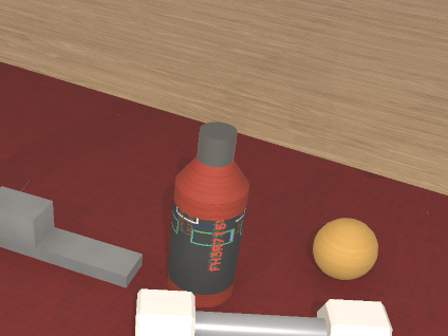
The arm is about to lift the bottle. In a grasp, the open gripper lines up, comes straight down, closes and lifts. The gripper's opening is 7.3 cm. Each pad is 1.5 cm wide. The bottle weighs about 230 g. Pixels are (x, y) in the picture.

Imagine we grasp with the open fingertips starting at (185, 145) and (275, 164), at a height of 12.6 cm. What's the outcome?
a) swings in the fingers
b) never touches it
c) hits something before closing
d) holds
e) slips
e
